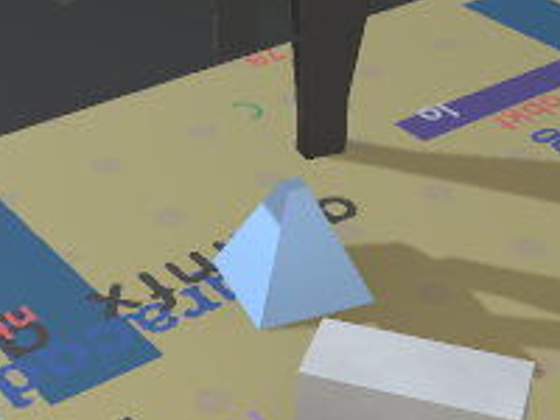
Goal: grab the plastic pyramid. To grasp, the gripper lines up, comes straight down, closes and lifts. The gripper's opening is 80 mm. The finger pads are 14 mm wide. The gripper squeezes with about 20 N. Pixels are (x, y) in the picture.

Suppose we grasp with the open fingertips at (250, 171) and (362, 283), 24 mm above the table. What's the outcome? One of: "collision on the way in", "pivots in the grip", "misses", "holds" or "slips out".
holds
